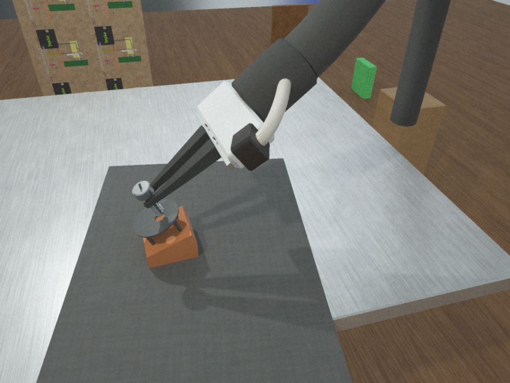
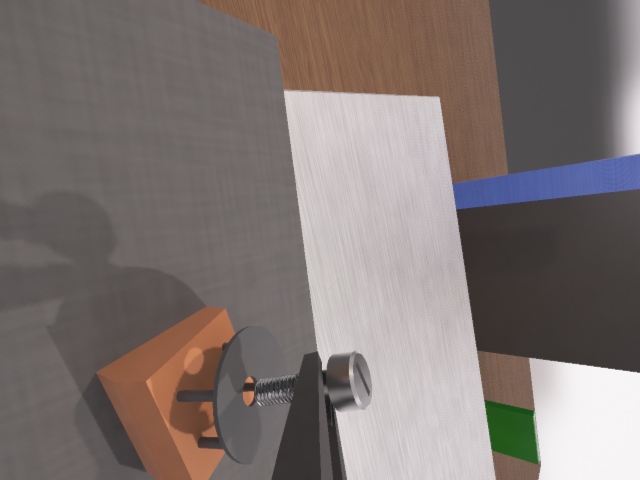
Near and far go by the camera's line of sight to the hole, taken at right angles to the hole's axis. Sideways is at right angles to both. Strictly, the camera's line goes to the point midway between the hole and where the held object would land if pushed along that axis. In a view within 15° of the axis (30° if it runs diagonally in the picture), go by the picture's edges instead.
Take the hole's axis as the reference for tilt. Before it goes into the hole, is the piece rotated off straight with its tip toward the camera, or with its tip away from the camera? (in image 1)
It's rotated with its tip away from the camera.

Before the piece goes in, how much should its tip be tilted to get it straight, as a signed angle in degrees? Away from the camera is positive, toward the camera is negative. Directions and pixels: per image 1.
-6°

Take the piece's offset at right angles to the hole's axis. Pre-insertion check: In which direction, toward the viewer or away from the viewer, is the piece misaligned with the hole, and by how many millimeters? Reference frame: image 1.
Toward the viewer, 4 mm

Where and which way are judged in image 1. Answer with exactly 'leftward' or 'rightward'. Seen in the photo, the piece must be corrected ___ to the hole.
leftward

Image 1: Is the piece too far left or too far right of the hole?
right
